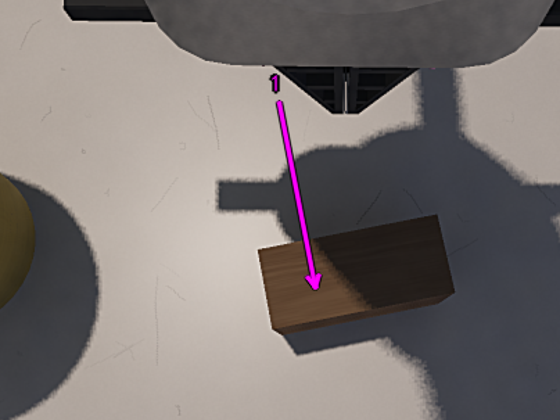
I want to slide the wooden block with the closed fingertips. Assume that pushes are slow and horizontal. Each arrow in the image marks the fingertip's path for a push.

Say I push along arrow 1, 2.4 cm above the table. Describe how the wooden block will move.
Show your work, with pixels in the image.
The push goes from (279, 102) to (315, 287).
In the image, it goes mostly down.
The center of mass is at (354, 278).
The push's line passes left of the center of mass.
Pushing down, left of the center of mass, turns it counterclockwise.
Answer: It slides, and turns counterclockwise by about 35° (seen from above).
